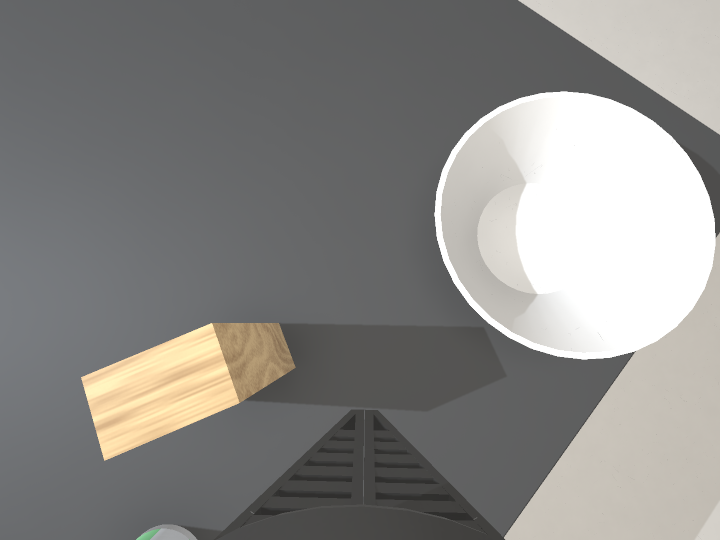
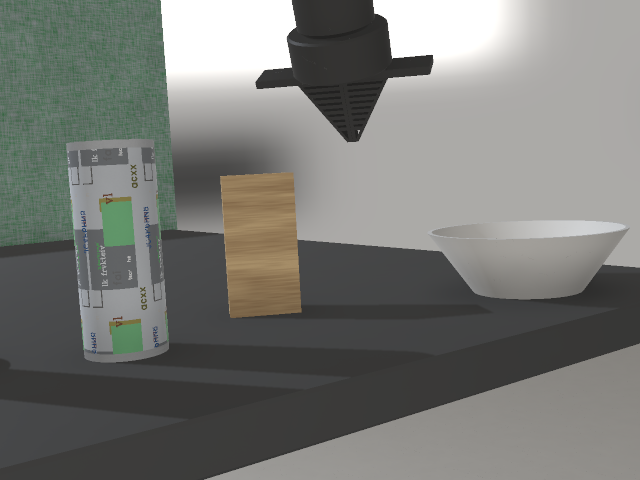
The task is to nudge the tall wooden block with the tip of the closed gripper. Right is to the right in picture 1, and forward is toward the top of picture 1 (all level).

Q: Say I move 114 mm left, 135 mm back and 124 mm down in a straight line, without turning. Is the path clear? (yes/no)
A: no
